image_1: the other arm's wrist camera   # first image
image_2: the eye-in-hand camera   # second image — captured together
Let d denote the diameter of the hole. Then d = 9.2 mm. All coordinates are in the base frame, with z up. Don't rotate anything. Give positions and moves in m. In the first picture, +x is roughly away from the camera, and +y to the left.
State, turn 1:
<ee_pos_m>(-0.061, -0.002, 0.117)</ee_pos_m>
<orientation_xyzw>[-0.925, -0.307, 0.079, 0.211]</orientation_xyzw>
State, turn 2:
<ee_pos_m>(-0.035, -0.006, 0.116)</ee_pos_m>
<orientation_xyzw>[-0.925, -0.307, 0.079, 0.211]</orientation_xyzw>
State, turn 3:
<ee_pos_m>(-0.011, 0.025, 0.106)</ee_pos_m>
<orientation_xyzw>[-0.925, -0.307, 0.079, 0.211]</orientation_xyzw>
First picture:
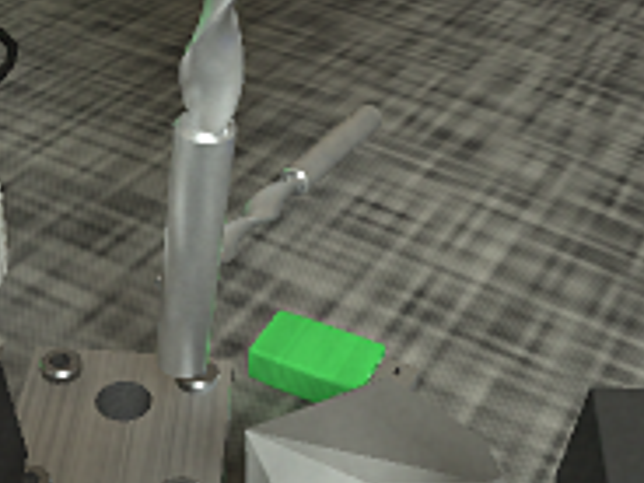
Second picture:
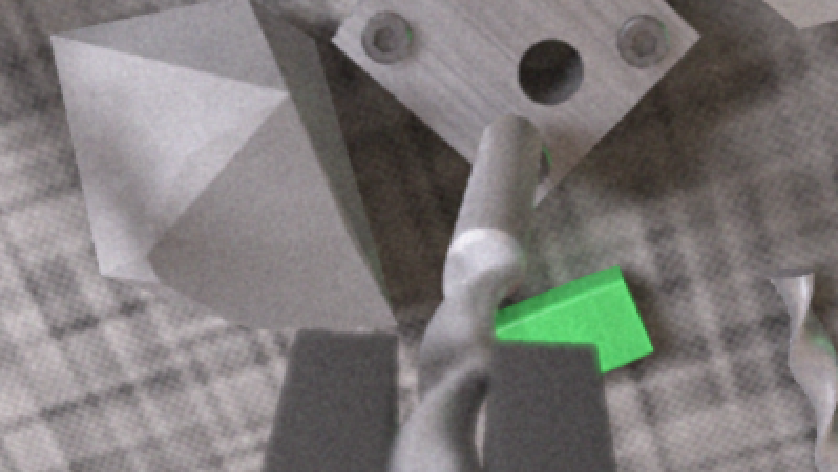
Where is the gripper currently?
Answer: (-0.011, 0.025, 0.106)

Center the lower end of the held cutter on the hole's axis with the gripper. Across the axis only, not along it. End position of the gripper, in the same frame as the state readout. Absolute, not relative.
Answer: (-0.012, 0.034, 0.106)

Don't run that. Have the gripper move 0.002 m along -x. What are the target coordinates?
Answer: (-0.013, 0.025, 0.106)

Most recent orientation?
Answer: [-0.925, -0.307, 0.079, 0.211]
